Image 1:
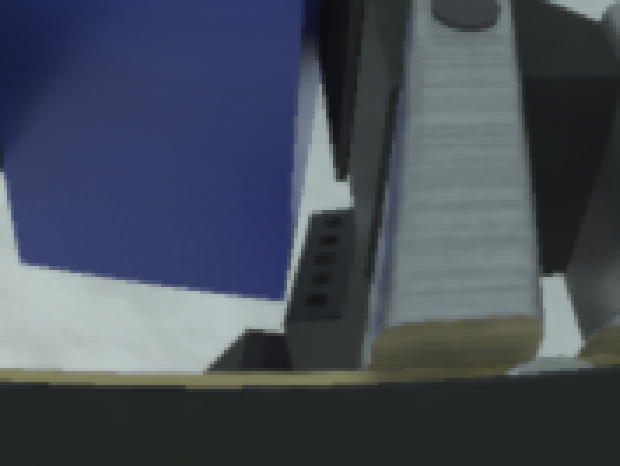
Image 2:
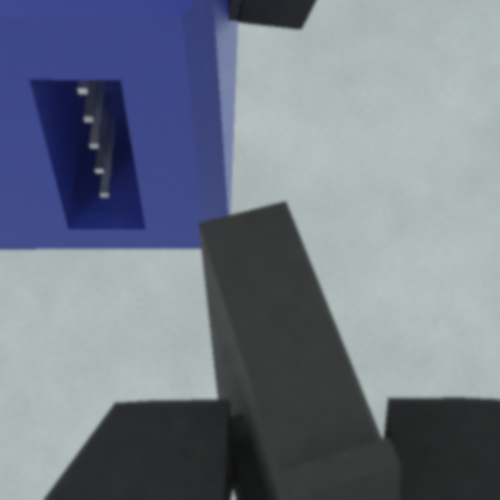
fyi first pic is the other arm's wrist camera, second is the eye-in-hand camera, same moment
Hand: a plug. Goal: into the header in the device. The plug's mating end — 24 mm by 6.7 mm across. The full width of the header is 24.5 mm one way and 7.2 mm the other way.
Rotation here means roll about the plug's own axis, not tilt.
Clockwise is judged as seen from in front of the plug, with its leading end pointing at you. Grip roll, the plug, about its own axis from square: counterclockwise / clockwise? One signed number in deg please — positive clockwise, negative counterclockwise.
2
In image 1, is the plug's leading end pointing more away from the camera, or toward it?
toward
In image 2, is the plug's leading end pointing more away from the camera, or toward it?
away
